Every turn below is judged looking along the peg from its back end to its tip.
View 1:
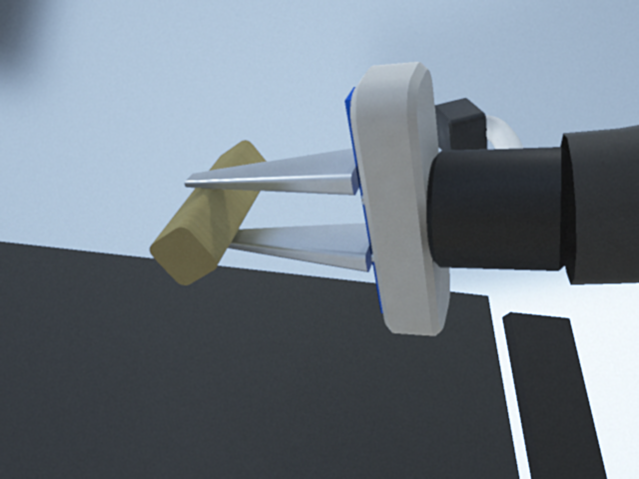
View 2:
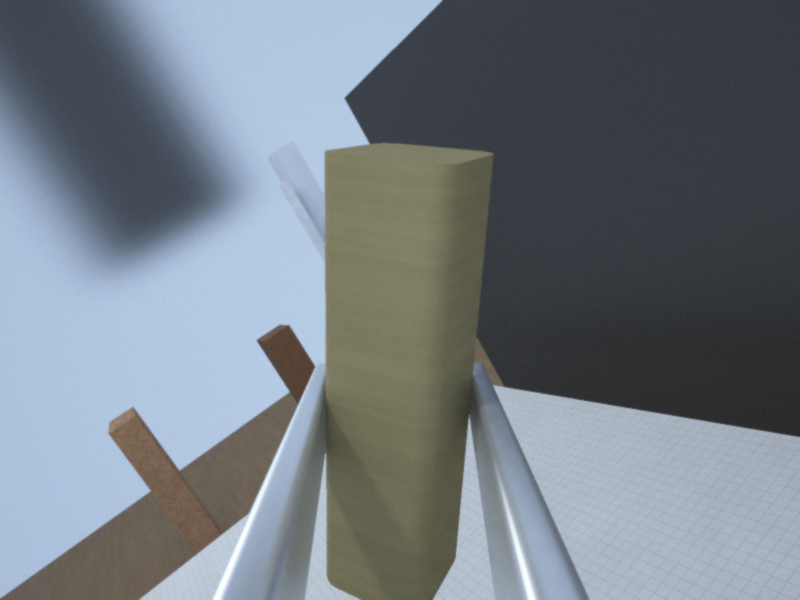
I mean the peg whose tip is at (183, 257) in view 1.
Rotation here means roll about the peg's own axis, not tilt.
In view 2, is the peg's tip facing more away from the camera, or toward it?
Away
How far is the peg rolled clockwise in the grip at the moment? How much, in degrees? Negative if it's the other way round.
27
